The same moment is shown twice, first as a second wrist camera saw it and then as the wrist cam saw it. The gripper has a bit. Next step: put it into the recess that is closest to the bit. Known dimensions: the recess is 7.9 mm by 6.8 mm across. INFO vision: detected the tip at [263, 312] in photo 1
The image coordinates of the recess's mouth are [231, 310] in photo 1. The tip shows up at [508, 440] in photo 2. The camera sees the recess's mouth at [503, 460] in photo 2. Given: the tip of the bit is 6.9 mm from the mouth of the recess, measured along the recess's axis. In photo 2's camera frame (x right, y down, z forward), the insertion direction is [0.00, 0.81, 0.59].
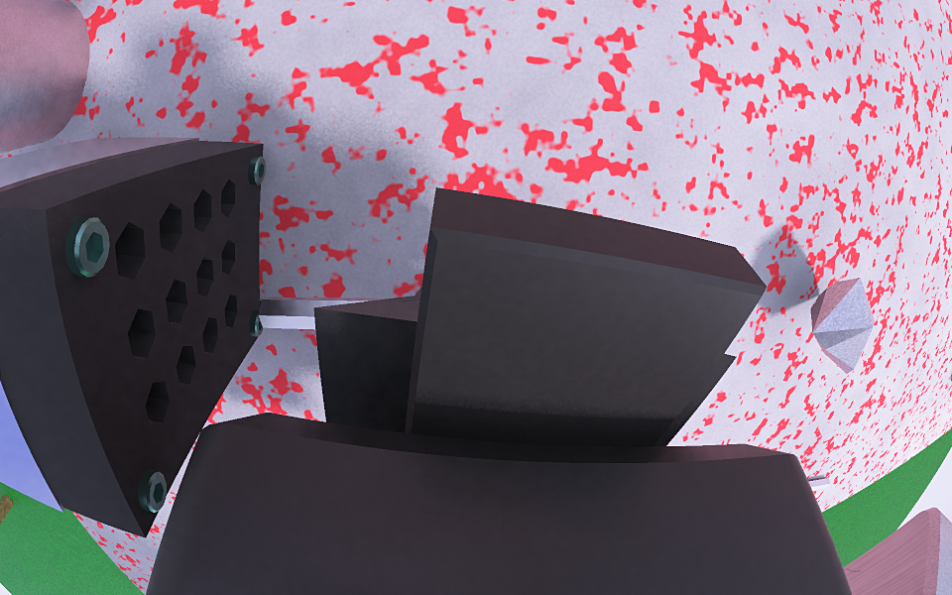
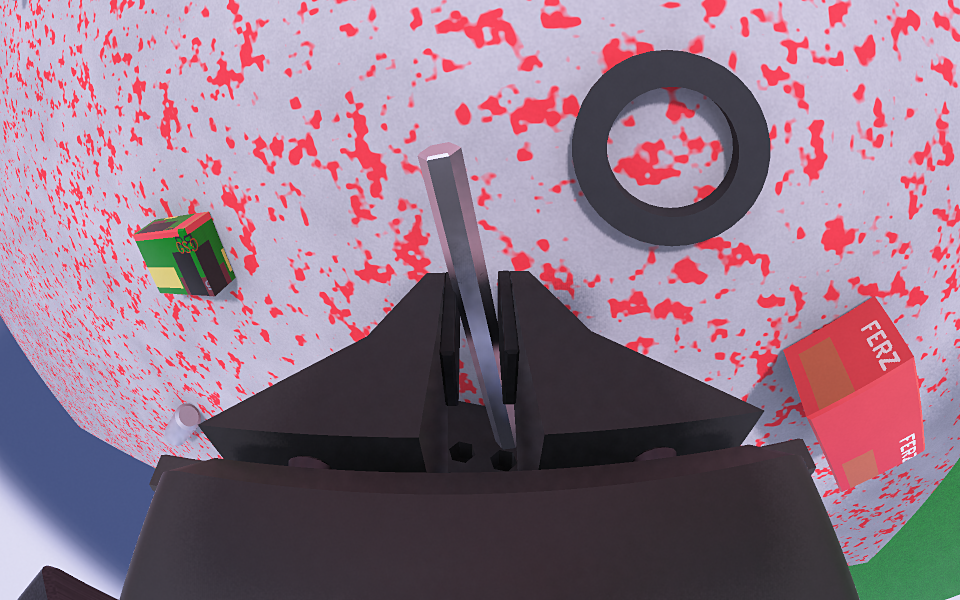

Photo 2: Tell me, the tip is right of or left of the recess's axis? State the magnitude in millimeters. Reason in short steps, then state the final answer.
Tip at [508, 440], recess at [503, 460]
Gap along the axis ≈ 6.9 mm
Pushed straight in, it lands at [507, 453]
Its miss has a component of 3.5 px right
Scale that way ≈ 3.52 px/mm
Offset = 3.5 / 3.52 = 1.0 mm
Final answer: right, 1.0 mm
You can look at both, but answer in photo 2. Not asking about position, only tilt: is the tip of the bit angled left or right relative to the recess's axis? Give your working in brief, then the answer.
Tip at [508, 440]
50 mm back along its center line: [474, 301]
If it were straight, that would be at [518, 290]
The difference has a component of 42.1 px left
At about 5.1 px/mm, that's 42.1 / 5.1 = 8.3 mm
Its back end leans asin(8.3 / 50) = 10° that way, so its tip points right
Final answer: right
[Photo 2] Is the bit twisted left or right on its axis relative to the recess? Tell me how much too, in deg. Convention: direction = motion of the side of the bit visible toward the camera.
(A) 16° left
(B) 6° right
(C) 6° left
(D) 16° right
D
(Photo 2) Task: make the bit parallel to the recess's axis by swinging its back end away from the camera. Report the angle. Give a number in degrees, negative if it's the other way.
4
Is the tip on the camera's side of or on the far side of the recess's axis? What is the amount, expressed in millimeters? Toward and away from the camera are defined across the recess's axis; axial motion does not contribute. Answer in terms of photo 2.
far side, 2.4 mm
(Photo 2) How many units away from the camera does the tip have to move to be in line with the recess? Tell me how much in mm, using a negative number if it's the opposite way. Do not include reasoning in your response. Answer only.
-2.4
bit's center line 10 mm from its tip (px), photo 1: [305, 313]
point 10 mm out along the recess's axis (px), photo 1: [273, 316]
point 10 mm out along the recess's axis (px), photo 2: [504, 440]
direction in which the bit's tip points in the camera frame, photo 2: [0.17, 0.76, 0.62]
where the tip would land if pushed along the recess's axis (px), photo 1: [235, 308]
